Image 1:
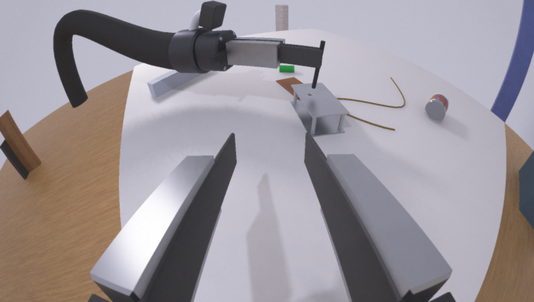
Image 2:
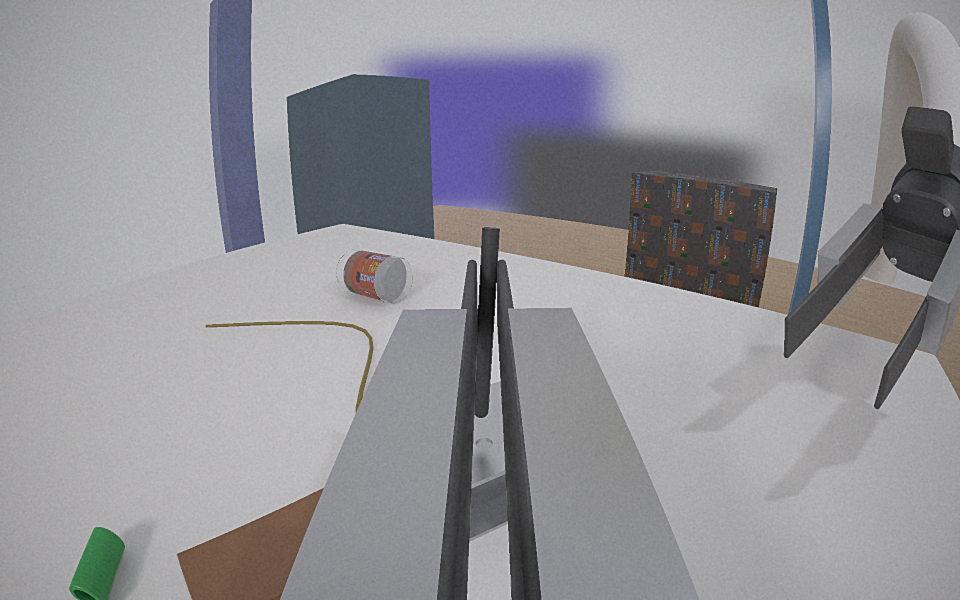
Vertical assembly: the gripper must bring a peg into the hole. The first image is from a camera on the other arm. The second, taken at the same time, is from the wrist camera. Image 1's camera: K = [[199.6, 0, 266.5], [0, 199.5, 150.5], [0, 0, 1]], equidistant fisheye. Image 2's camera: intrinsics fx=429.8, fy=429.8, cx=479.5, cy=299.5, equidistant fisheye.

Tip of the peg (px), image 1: (313, 88)
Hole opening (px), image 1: (309, 94)
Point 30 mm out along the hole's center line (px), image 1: (311, 73)
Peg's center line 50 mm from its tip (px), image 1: (320, 53)
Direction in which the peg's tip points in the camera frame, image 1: [-0.05, 0.65, 0.76]
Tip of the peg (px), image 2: (480, 416)
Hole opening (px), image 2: (484, 443)
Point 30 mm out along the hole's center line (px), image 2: (483, 372)
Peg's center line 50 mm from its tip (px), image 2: (488, 278)
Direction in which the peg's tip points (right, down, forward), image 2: [-0.05, 0.97, 0.26]
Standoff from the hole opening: 9.3 mm
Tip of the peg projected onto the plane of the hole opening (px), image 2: (480, 436)
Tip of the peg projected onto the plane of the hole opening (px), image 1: (312, 94)

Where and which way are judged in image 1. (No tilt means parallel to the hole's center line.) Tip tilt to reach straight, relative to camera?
4° toward the camera.

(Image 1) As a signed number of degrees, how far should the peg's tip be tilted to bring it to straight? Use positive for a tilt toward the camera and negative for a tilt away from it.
+4°

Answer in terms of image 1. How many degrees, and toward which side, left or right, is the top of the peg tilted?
6 degrees, right

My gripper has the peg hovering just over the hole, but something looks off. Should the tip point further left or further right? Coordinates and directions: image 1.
Further right.

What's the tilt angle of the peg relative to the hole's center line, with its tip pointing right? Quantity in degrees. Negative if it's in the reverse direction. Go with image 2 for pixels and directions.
-4

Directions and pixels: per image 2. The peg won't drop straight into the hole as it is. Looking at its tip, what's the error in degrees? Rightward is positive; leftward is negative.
-4°
